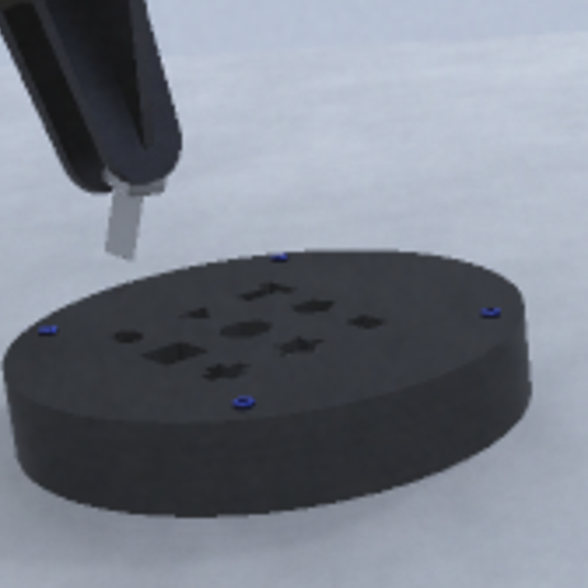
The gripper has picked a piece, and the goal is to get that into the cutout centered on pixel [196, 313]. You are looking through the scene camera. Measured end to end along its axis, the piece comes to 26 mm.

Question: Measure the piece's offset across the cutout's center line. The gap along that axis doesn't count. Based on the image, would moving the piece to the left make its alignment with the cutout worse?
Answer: Yes

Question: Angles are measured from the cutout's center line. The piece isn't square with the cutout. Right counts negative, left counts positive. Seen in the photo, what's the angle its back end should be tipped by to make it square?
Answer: 15.5°

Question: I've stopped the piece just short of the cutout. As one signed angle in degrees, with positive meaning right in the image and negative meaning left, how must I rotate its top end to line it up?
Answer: -15.5°
